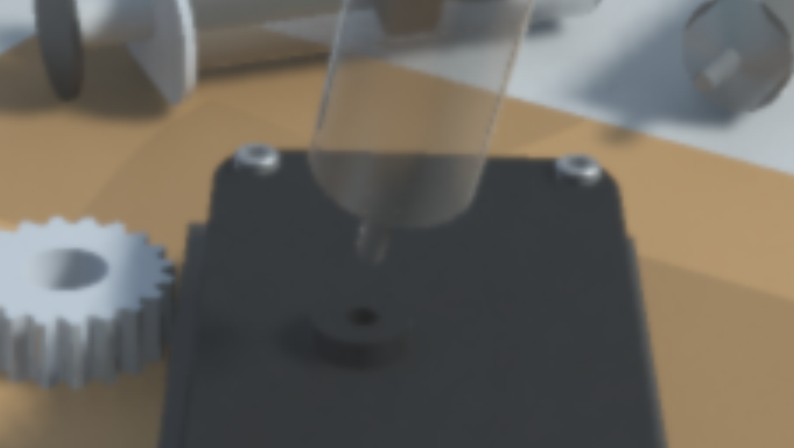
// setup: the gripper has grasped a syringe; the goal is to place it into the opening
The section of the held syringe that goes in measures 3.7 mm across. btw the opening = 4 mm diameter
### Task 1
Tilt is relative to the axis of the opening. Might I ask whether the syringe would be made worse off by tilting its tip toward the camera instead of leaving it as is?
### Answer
No

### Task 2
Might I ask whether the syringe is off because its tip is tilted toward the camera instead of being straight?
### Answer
No

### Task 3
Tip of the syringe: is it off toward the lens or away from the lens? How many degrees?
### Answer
Away from the lens, 15°

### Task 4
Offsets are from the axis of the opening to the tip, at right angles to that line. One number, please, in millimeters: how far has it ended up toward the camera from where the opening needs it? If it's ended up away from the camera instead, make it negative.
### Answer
+1.6 mm

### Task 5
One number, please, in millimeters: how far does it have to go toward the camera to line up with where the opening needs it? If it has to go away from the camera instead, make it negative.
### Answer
-1.6 mm

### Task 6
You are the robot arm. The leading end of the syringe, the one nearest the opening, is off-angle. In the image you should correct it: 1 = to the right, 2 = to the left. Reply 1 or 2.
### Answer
1

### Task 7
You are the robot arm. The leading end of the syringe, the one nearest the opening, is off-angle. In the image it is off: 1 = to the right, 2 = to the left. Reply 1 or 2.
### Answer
2
